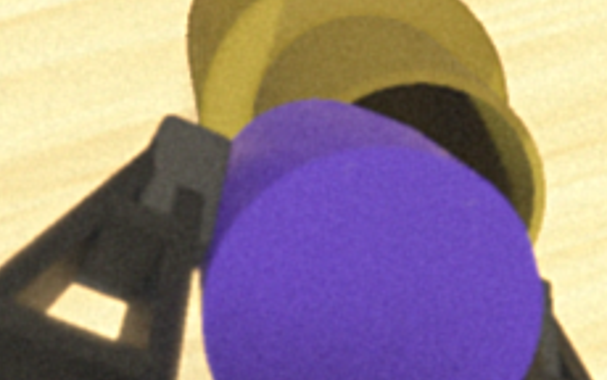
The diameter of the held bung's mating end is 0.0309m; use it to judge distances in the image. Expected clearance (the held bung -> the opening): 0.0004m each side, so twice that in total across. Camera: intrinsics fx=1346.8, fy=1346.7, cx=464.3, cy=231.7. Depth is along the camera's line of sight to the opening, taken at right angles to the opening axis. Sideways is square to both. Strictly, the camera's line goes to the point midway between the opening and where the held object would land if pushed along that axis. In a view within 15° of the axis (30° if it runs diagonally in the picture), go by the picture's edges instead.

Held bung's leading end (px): [315, 203]
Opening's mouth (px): [415, 204]
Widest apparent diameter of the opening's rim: 249 px
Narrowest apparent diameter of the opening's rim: 232 px
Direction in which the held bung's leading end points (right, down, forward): [-0.24, -0.28, 0.93]
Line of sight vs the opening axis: 20°
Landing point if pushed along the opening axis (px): [312, 196]
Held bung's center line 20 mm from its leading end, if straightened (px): [337, 256]

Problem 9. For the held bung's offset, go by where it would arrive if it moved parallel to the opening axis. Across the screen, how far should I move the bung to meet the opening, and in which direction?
10.9 mm to the right

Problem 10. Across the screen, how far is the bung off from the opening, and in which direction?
10.9 mm to the left

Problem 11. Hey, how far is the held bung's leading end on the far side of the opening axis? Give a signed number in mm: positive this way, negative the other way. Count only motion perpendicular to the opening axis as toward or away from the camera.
-7.4

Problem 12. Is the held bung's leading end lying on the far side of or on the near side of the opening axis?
Near side

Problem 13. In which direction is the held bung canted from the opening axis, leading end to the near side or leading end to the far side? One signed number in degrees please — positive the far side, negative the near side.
1

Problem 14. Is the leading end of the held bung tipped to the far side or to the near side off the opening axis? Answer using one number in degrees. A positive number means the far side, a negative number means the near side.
1

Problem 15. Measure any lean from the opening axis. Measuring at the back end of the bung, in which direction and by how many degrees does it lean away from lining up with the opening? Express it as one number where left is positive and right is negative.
-2°
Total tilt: 2°
